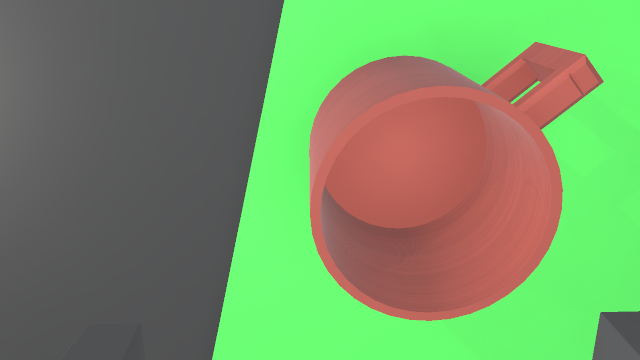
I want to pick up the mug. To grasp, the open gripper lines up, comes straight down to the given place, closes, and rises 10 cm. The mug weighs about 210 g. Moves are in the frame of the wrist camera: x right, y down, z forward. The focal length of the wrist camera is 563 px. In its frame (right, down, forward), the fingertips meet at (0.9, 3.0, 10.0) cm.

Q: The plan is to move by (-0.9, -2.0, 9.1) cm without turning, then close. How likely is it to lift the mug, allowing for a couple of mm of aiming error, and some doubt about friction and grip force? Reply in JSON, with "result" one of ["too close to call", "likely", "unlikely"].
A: {"result": "too close to call"}

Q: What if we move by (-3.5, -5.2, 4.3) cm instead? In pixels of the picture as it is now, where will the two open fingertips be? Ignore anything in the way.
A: (57, 94) and (373, 88)
